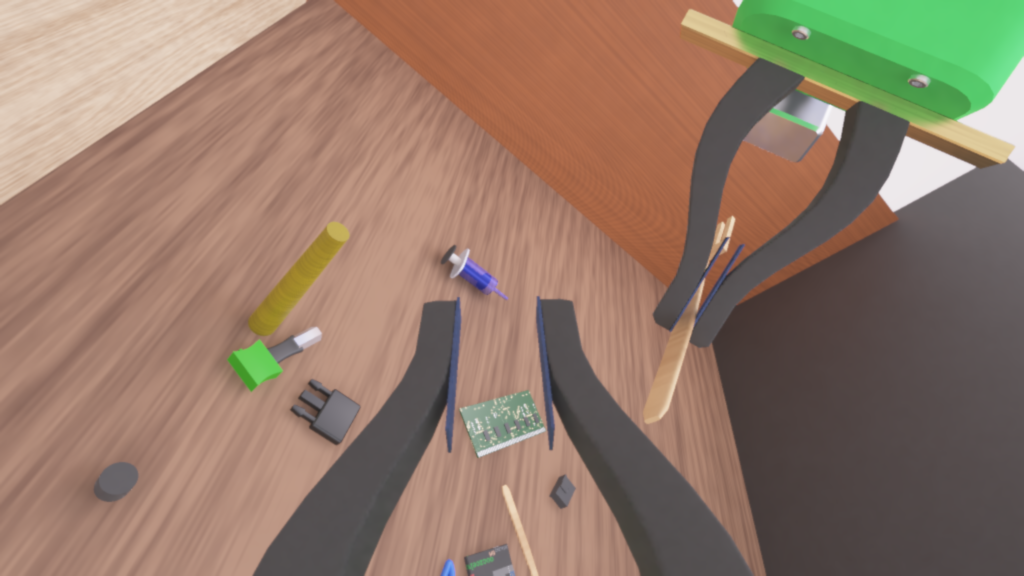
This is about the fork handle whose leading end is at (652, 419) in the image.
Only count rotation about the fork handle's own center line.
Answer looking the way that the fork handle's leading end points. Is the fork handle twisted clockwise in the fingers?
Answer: no
